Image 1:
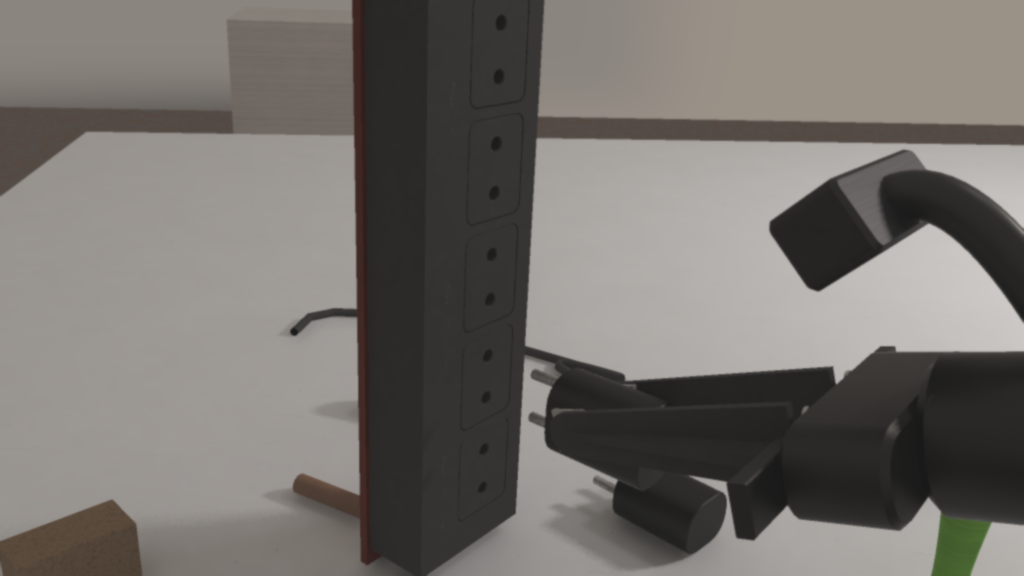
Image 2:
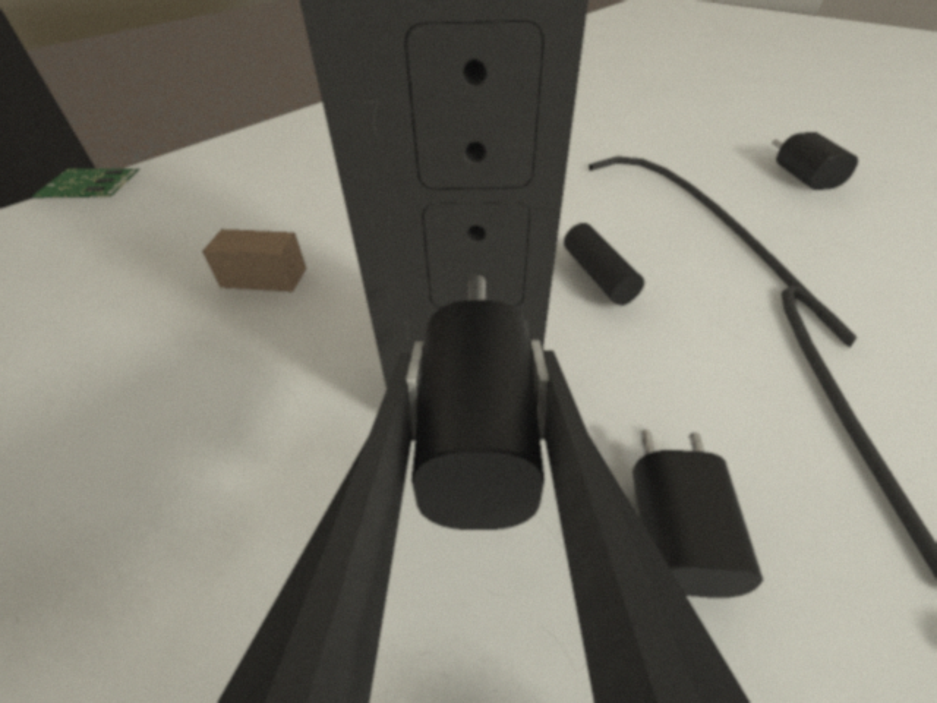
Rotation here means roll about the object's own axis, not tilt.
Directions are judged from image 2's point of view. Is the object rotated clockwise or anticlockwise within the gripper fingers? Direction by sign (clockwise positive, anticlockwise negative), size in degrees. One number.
0.0
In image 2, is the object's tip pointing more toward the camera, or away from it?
away
